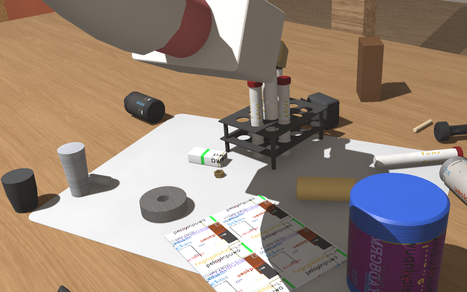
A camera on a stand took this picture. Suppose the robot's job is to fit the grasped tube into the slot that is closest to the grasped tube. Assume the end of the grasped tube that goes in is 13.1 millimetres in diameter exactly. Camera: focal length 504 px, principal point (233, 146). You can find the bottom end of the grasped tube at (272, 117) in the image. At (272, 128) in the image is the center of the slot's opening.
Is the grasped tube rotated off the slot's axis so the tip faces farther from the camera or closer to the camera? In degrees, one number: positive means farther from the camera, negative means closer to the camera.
-1
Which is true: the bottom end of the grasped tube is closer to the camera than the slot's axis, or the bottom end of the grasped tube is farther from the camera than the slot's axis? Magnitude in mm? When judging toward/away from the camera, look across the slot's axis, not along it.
Can't tell exactly from this view: probably between 2 mm closer and 9 mm farther. A closer look or another angle would help.
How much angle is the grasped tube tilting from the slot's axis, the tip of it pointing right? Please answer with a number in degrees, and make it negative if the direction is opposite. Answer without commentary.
0
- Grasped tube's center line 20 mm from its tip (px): (271, 100)
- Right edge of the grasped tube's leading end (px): (277, 117)
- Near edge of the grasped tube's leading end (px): (272, 120)
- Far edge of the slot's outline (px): (271, 125)
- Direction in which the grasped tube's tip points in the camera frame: [0.07, 0.90, 0.44]
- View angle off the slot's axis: 65°
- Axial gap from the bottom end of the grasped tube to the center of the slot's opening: 13 mm
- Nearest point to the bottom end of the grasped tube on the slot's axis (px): (271, 117)
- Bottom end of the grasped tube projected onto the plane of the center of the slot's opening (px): (272, 128)
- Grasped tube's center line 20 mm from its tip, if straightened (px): (271, 100)
